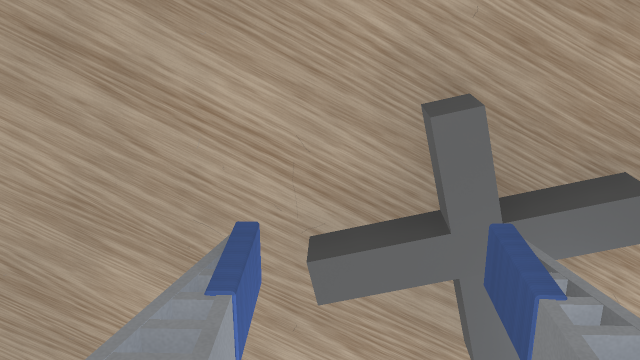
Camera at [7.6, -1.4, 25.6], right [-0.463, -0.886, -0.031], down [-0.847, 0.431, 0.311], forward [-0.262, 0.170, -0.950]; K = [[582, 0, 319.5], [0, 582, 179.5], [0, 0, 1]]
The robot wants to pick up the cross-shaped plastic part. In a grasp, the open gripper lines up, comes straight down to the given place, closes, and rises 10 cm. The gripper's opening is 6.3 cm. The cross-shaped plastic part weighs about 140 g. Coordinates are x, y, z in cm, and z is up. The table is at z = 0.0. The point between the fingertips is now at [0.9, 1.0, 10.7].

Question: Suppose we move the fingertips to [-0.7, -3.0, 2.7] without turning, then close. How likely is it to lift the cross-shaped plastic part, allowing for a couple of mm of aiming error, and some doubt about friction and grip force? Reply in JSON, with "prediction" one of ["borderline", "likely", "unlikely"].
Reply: {"prediction": "borderline"}

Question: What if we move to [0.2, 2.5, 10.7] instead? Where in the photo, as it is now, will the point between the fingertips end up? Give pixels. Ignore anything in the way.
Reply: [334, 293]

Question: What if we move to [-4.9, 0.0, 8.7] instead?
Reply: [470, 355]

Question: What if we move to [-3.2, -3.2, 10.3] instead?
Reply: [561, 303]

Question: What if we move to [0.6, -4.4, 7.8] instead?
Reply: [526, 149]
